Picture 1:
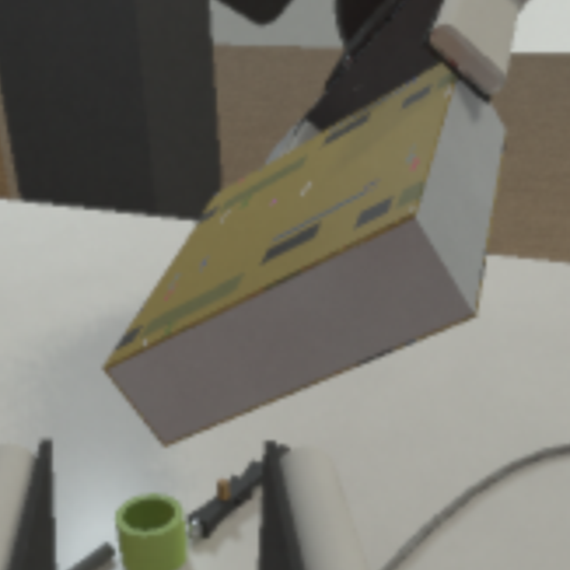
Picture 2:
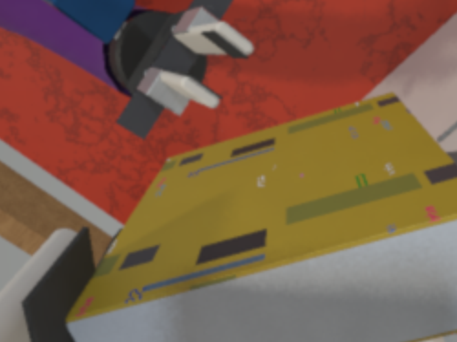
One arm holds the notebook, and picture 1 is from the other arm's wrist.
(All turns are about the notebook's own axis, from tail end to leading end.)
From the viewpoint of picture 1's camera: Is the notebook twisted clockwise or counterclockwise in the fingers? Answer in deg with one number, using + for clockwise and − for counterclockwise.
17

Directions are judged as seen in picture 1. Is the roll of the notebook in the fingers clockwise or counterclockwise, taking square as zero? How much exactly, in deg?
17° clockwise

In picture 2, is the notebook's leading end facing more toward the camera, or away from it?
away

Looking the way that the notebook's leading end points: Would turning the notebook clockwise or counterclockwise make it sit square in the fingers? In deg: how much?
17° clockwise

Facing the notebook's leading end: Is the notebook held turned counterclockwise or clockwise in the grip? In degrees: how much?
17° clockwise
